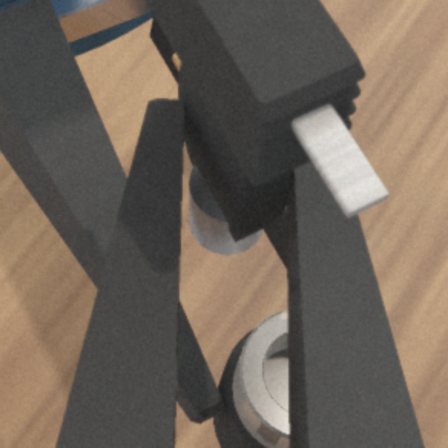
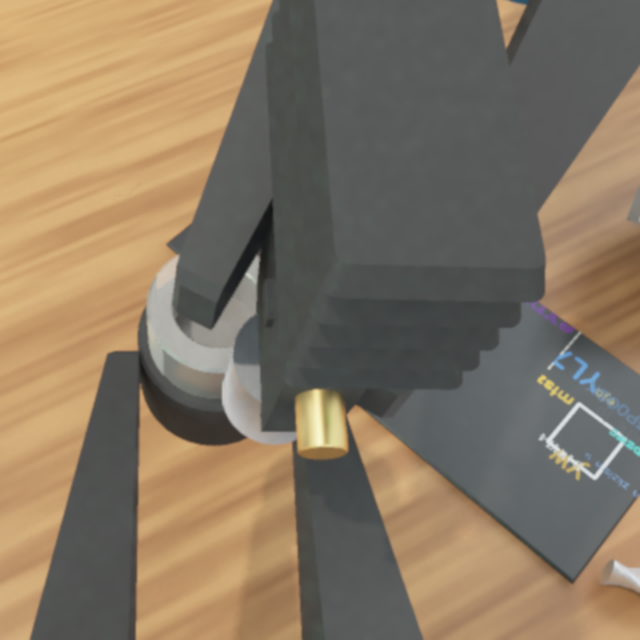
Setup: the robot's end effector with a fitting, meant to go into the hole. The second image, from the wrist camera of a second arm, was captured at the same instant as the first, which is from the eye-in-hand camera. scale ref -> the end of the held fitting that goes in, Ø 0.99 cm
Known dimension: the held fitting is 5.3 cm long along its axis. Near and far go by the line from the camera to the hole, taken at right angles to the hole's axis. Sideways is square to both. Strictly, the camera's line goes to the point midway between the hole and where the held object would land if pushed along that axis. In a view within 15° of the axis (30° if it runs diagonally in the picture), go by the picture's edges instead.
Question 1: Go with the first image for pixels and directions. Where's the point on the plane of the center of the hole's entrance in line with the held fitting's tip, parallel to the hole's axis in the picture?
(214, 266)

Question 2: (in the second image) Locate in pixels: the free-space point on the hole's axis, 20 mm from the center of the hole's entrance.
(224, 221)

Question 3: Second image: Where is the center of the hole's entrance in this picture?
(218, 304)

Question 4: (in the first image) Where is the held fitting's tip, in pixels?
(226, 220)

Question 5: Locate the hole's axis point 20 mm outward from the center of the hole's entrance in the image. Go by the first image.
(331, 325)

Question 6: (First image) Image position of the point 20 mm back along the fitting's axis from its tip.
(232, 149)

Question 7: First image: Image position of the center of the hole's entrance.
(304, 372)

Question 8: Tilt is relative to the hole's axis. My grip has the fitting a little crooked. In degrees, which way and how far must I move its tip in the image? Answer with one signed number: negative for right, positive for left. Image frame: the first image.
4°

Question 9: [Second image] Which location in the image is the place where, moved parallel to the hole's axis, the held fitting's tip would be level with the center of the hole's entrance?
(258, 449)

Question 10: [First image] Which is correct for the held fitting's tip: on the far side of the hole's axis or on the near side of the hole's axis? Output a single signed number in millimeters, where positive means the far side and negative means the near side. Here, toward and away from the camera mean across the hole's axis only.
8.6

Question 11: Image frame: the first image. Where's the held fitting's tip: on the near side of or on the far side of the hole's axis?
far side

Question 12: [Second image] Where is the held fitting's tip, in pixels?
(271, 397)

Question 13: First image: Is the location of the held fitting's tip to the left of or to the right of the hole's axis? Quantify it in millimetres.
16.7 mm left

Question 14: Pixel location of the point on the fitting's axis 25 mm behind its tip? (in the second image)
(315, 292)

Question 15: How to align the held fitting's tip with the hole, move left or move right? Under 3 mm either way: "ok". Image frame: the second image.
left

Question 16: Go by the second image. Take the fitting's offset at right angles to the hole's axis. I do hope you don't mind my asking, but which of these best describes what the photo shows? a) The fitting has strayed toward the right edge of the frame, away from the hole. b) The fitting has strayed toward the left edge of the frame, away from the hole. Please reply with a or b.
a
